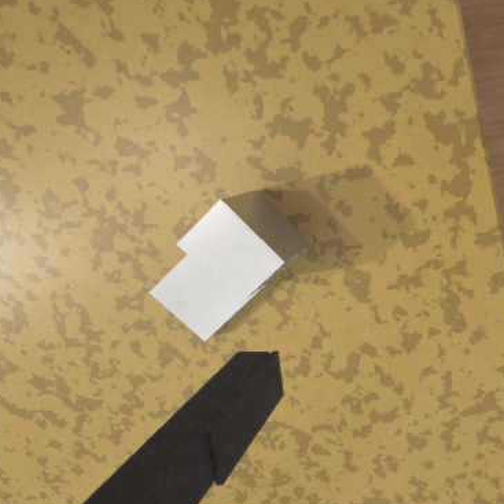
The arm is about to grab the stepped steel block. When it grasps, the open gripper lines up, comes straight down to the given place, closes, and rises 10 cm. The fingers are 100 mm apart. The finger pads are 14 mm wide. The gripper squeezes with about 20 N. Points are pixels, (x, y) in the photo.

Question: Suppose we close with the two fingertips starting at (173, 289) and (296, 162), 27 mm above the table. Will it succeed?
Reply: Yes.
